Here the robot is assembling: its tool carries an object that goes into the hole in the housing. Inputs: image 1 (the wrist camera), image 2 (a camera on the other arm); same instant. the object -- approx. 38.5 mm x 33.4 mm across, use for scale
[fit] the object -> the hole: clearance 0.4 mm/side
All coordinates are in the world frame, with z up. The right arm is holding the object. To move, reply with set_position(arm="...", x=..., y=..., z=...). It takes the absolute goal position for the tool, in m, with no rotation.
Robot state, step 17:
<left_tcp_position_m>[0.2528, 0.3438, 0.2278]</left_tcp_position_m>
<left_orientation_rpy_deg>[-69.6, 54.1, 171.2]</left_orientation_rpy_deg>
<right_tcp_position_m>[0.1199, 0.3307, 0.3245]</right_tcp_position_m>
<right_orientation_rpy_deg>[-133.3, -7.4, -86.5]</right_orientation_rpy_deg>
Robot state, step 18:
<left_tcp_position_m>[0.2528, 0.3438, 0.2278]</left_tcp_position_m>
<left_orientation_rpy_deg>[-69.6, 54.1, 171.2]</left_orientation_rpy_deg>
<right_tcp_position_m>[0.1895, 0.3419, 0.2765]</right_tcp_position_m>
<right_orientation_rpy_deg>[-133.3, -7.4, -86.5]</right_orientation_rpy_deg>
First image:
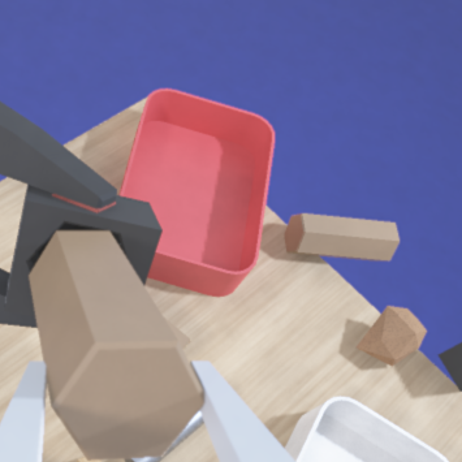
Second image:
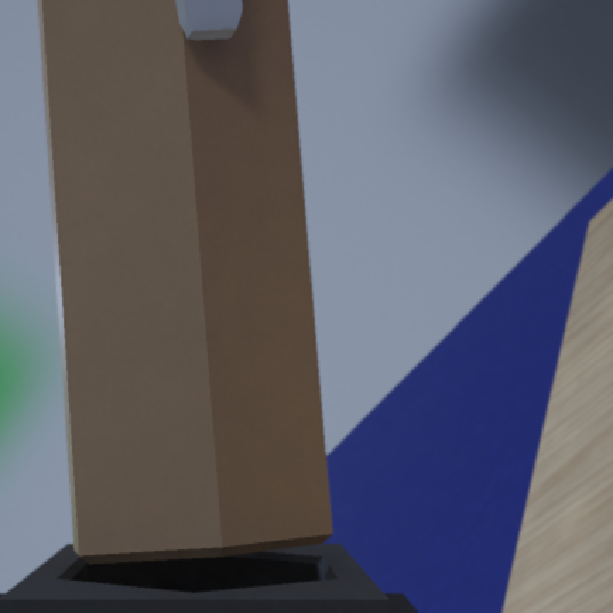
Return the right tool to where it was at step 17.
set_position(arm="right", x=0.1199, y=0.3307, z=0.3245)
